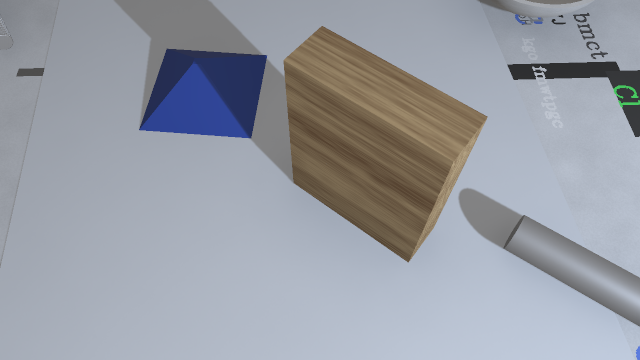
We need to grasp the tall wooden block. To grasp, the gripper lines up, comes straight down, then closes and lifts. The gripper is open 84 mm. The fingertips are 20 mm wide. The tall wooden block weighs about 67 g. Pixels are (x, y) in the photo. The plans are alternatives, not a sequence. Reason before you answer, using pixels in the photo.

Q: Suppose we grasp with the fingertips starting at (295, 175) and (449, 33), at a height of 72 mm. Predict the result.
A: Way in: clear.
The fingers overlap it by 10 mm from their tips.
Width at the pads: 22 mm
Once gripped, the pads press on it head-on.
Weight: about 67 g
Center of mass: (369, 157), 2 mm horizontally from the middle of where it's gripped
The pads can hold that.
Answer: It's held firmly, and lifts cleanly.

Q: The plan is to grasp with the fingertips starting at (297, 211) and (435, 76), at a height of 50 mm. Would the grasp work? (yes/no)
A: Way in: clear.
The fingers overlap it by 32 mm from their tips.
Width at the pads: 21 mm
Once gripped, the pads press on it head-on.
Weight: about 67 g
Center of mass: (369, 157), 2 mm horizontally from the middle of where it's gripped
The pads can hold that.
Answer: yes
